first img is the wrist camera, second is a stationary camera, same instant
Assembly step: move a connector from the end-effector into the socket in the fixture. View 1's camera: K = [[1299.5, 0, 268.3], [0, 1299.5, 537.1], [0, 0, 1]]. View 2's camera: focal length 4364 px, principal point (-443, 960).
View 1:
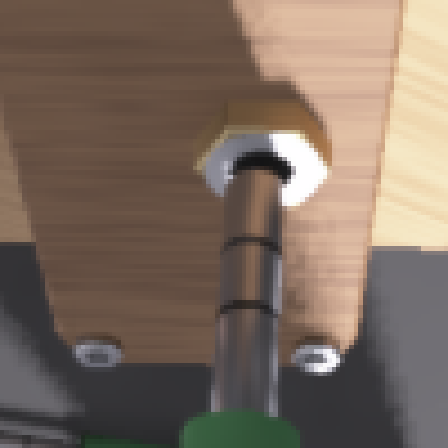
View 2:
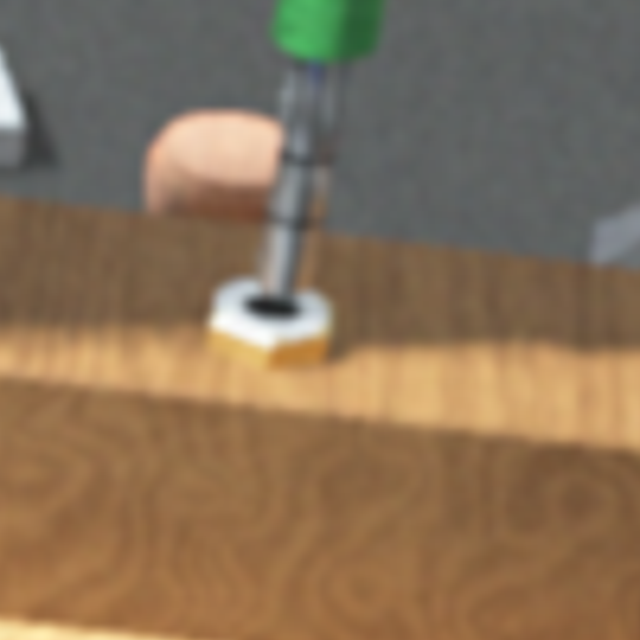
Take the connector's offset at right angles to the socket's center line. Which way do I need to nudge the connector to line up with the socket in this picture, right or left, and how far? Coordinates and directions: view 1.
Right, 0.7 mm
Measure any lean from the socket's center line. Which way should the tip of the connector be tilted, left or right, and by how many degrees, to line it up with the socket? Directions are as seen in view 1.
Left, 2 degrees
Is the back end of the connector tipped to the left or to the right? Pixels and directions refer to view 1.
left
